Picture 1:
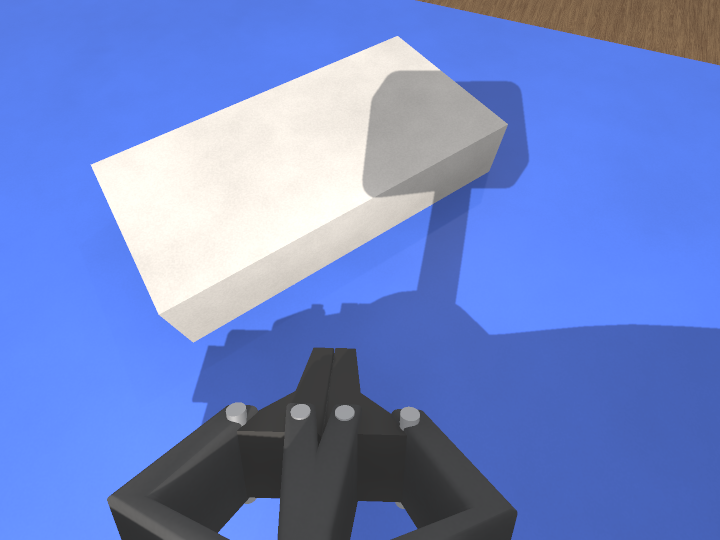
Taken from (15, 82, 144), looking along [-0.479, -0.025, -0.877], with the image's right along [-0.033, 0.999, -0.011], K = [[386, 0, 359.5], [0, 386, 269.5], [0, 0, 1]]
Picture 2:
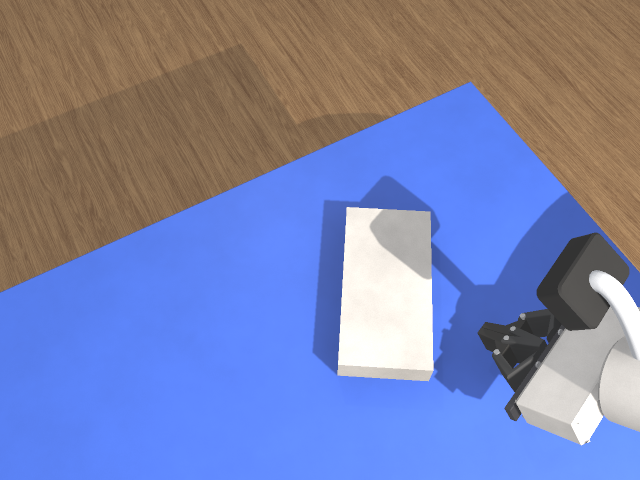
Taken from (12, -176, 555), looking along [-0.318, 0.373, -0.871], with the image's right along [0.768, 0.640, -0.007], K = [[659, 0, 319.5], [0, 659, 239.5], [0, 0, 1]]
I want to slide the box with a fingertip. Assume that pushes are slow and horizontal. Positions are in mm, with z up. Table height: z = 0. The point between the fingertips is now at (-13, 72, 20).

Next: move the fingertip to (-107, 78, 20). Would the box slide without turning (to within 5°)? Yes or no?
No
